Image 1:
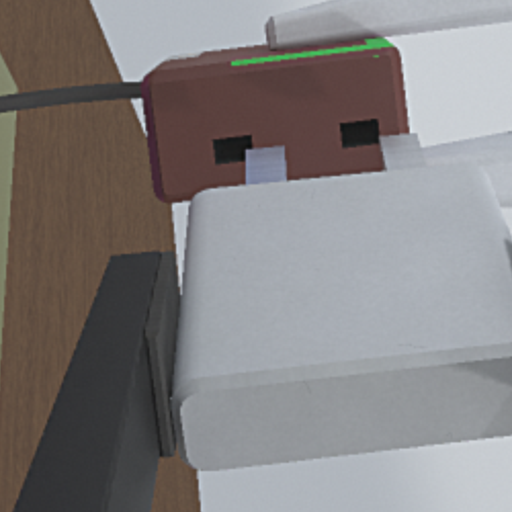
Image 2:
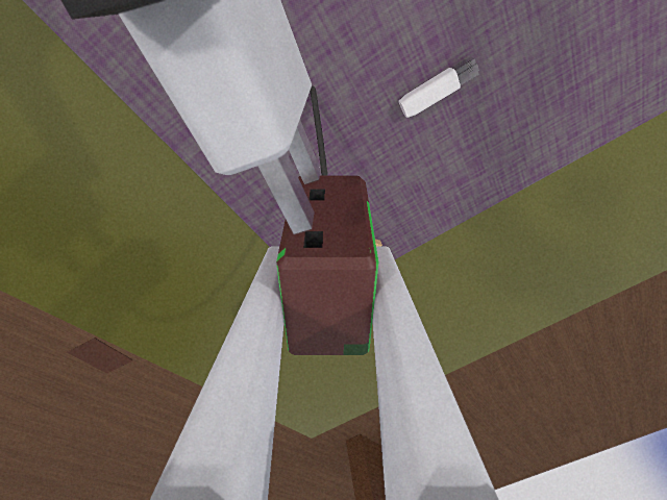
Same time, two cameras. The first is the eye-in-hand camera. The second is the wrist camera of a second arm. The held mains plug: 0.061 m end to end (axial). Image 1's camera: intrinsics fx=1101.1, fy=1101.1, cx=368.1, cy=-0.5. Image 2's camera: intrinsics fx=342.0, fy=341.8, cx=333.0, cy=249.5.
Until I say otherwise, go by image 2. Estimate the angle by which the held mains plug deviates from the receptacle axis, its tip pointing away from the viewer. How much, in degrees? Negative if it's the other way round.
-2
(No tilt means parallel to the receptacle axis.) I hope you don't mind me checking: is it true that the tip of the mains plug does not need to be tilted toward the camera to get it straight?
Yes
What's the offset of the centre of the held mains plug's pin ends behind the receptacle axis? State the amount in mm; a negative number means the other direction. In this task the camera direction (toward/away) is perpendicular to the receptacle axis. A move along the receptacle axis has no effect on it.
-5.6
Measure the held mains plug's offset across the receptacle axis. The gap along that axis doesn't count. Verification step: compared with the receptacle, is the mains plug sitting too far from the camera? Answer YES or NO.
NO
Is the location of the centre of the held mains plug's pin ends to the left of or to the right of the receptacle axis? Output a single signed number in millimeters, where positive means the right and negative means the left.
-1.3
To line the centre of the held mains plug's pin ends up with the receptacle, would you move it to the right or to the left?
right
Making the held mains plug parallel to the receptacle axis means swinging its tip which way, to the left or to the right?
left
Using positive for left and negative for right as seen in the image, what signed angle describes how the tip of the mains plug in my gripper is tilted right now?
-20°
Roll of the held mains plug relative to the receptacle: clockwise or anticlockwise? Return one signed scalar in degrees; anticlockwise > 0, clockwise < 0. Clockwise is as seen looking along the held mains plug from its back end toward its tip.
-2
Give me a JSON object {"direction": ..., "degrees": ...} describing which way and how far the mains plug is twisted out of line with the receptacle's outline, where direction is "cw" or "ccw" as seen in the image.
{"direction": "cw", "degrees": 2}
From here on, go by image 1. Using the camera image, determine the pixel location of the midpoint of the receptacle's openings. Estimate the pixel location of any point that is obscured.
(297, 141)
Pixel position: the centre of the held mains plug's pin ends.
(332, 150)
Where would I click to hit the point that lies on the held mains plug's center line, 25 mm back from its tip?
(344, 236)
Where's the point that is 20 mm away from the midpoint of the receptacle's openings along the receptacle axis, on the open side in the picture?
(298, 162)
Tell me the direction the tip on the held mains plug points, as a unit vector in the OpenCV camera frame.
[-0.10, -0.37, 0.92]
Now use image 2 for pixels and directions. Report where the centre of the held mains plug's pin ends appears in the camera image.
(309, 198)
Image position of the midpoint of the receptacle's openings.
(315, 214)
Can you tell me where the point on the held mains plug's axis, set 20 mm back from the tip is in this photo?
(272, 116)
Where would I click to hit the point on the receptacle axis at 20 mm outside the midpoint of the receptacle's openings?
(312, 139)
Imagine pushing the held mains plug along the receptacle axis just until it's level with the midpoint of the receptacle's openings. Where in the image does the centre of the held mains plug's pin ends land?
(311, 226)
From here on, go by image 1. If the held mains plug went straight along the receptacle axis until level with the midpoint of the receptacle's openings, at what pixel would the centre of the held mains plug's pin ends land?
(330, 142)
